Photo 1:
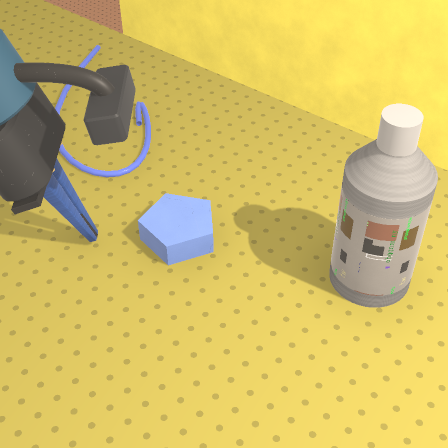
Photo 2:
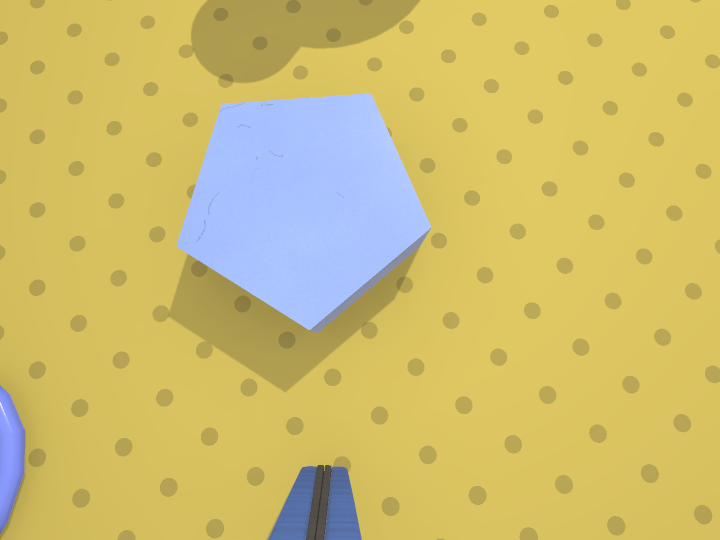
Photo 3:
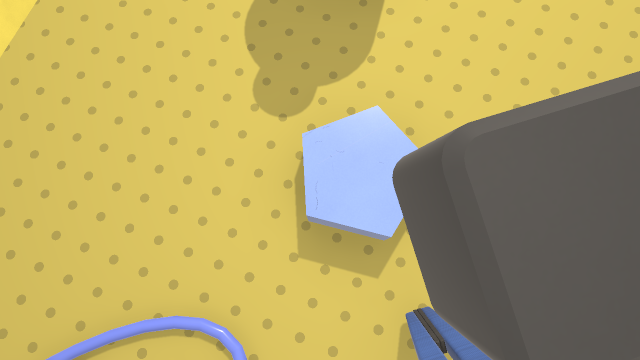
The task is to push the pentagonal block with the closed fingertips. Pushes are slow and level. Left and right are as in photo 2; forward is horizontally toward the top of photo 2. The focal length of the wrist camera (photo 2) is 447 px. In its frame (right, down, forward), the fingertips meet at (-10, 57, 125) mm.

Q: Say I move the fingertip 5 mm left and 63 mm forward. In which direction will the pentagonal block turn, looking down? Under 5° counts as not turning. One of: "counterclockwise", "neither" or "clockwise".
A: neither

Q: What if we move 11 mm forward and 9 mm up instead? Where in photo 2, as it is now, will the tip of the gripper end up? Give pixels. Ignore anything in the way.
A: (322, 438)
